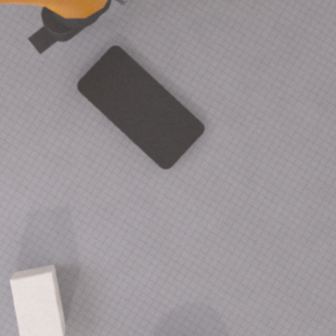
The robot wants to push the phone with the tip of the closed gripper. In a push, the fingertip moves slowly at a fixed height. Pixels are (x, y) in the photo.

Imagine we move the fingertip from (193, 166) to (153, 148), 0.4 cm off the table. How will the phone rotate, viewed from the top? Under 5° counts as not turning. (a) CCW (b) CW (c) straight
b
